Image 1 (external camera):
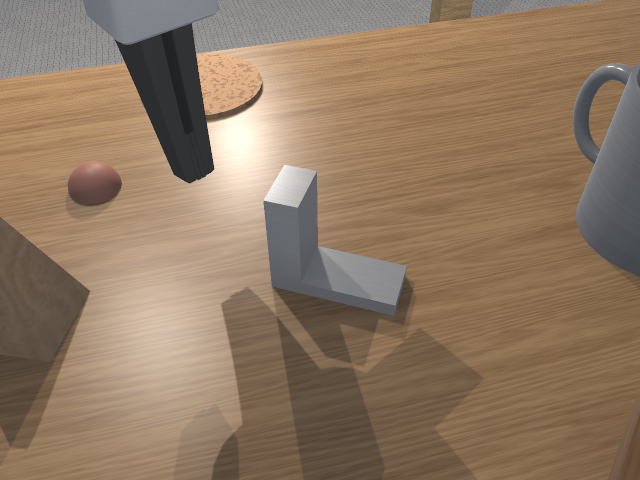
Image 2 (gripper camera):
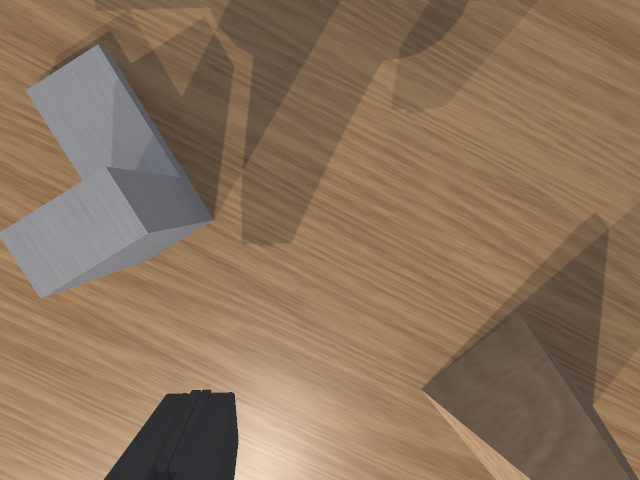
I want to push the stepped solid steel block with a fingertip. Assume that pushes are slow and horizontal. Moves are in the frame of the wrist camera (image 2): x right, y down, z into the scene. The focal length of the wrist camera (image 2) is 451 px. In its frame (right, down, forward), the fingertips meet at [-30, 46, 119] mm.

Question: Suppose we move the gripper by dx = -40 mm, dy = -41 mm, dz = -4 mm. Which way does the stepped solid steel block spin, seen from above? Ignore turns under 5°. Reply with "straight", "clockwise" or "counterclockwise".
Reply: clockwise
